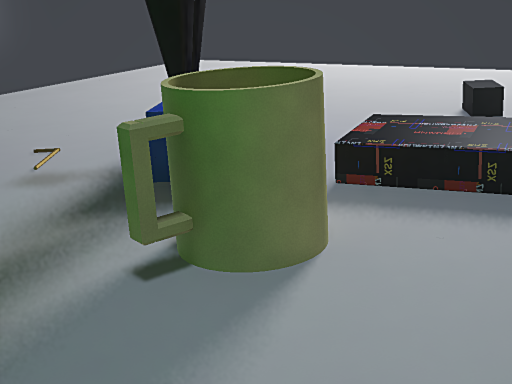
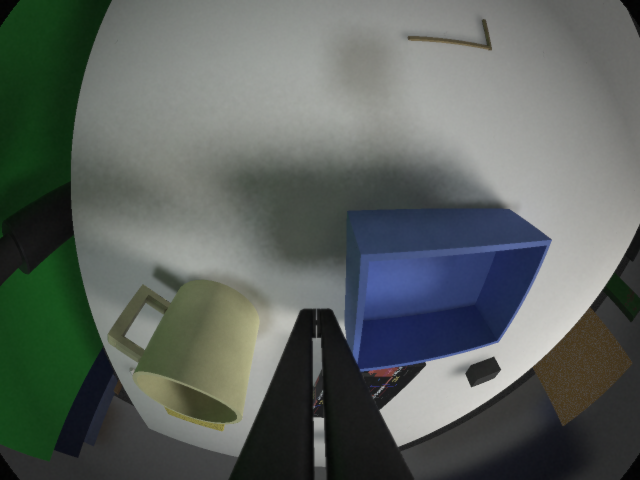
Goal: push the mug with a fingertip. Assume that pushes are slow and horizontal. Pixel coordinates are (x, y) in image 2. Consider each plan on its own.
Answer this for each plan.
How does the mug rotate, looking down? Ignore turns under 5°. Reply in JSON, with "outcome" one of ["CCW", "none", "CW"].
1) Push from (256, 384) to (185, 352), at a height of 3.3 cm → {"outcome": "CW"}
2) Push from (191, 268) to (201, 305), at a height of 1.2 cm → {"outcome": "none"}
